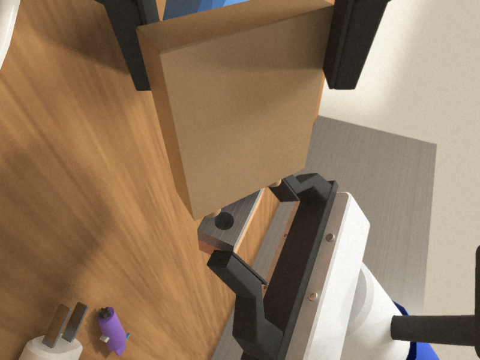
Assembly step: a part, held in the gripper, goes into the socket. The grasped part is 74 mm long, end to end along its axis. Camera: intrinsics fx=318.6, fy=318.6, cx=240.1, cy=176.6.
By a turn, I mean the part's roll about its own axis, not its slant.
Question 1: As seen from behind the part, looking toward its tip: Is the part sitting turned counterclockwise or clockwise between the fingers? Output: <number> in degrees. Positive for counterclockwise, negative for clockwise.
32

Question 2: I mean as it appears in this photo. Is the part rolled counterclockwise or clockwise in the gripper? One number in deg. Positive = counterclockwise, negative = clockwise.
32

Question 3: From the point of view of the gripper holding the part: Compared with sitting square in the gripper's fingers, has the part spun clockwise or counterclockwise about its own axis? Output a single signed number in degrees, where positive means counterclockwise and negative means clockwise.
32
